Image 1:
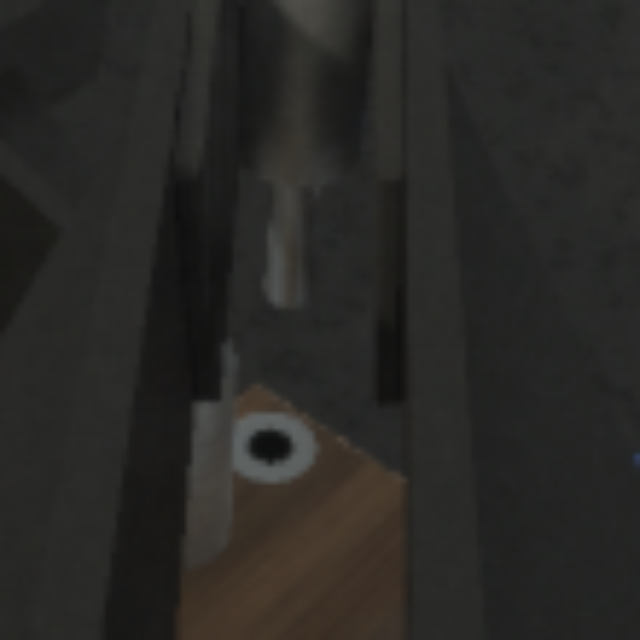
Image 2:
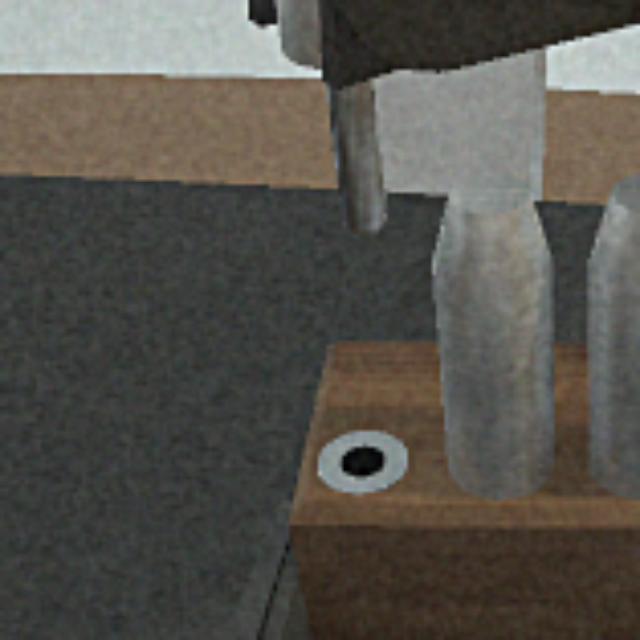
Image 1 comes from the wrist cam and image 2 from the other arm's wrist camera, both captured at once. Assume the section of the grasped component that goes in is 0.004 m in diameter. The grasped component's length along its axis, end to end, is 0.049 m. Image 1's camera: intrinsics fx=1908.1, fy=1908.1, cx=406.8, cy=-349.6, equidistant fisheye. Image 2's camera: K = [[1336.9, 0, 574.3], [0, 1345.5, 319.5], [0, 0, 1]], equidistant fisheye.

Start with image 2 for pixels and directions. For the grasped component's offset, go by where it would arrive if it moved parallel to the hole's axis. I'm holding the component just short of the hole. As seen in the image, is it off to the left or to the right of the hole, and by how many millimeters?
To the right, 2.8 mm
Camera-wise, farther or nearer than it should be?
Farther
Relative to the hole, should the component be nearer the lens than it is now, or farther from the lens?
Nearer
